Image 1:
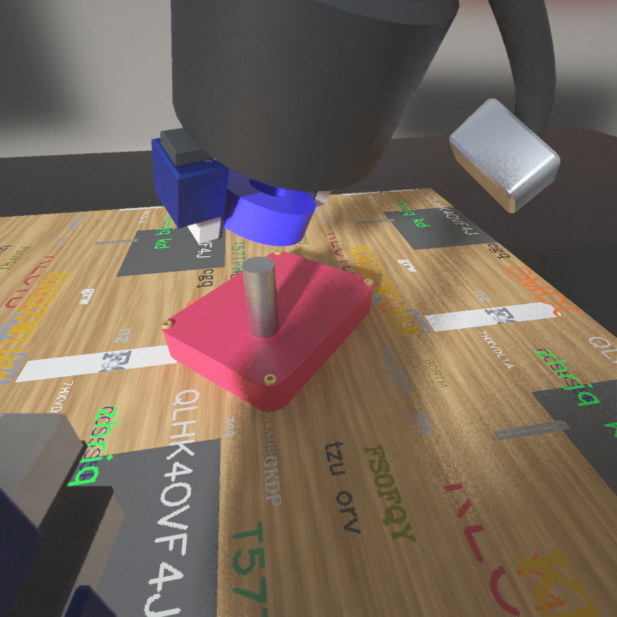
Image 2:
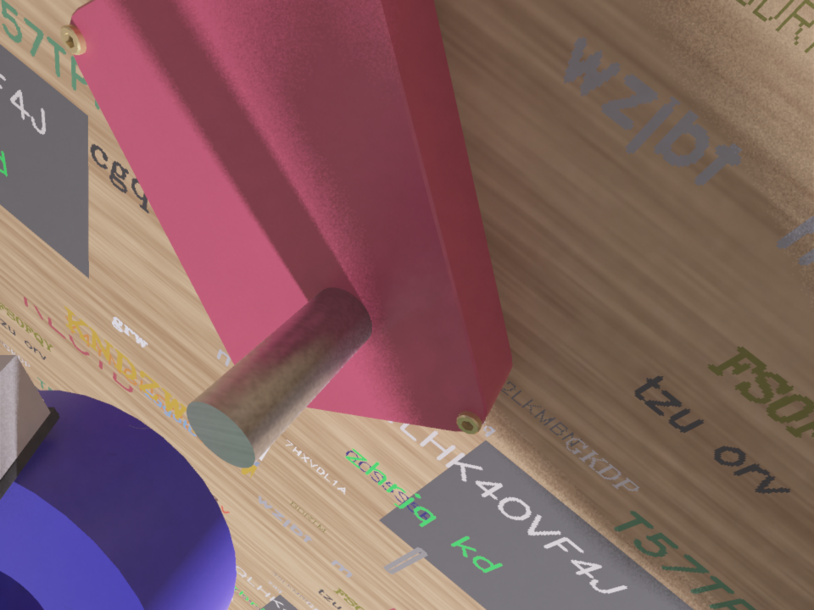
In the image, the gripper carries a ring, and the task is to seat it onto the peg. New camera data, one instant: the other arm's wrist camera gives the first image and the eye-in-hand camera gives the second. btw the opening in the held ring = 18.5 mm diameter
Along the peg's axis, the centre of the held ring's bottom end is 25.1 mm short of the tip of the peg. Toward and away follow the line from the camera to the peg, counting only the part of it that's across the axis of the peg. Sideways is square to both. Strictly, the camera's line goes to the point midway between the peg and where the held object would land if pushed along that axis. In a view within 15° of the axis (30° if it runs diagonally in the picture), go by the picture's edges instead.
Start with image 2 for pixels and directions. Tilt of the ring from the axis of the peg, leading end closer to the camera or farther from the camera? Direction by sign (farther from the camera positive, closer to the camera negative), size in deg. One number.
21.9
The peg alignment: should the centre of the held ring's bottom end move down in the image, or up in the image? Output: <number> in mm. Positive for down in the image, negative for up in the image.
3
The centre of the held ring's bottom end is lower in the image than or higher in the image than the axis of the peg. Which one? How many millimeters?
3 mm higher
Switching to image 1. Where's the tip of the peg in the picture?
(258, 264)
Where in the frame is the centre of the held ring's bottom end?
(257, 218)
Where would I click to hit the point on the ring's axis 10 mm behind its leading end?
(263, 200)
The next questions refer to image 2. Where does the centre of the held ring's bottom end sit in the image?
(97, 527)
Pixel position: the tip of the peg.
(220, 435)
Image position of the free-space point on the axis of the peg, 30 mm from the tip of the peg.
(83, 568)
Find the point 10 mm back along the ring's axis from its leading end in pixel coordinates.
(43, 576)
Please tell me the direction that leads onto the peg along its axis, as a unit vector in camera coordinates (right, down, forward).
[0.46, -0.52, 0.72]
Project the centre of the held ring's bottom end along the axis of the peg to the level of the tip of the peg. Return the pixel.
(210, 422)
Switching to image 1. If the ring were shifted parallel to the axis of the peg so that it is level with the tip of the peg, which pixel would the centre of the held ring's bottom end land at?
(261, 261)
